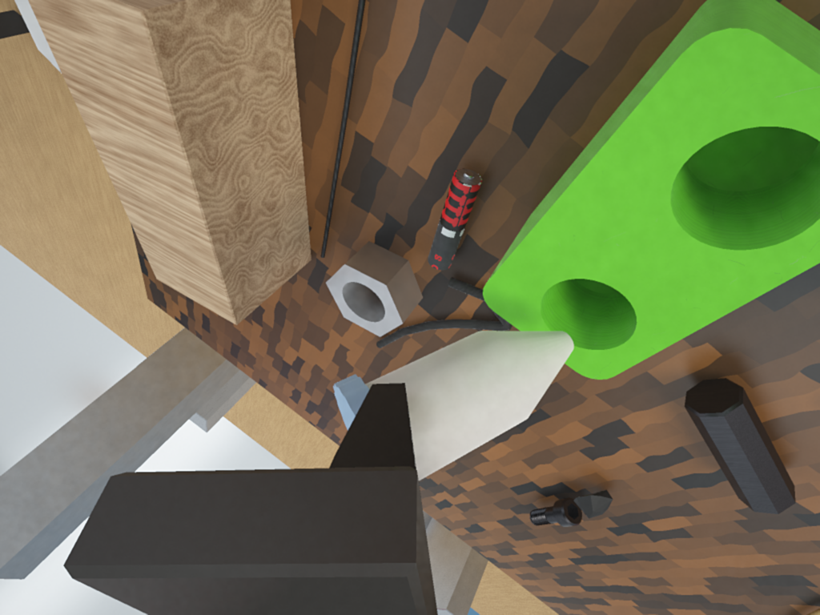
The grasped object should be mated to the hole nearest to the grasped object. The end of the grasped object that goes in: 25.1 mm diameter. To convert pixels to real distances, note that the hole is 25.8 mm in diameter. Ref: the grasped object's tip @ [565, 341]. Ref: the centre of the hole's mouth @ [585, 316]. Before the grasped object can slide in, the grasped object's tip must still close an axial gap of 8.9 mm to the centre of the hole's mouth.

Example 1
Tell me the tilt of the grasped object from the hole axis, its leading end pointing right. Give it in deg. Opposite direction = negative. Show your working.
Leading end at [565, 341]
30 mm back along its center line: [475, 388]
If it were straight, that would be at [530, 427]
The difference has a component of 67.2 px left
At about 4.26 px/mm, that's 67.2 / 4.26 = 15.8 mm
Its tail end leans asin(15.8 / 30) = 32° that way, so its leading end points right
Answer: 32
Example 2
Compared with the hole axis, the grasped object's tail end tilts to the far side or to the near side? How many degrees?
Far side, 2 degrees
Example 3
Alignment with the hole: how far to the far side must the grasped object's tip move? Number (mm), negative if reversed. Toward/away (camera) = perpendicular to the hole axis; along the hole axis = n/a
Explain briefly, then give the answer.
Leading end at [565, 341], hole at [585, 316]
Gap along the axis ≈ 8.9 mm
Pushed straight in, it lands at [573, 320]
Its miss has a component of 8.4 px to the far side
Scale that way ≈ 2.59 px/mm
Offset = 8.4 / 2.59 = 3.2 mm
Answer: -3.2
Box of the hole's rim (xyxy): [540, 278, 636, 350]
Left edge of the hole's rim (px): [541, 300]
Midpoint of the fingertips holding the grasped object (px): [397, 424]
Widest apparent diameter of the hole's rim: 98 px
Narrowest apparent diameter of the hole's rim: 68 px
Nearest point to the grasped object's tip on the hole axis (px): [577, 337]
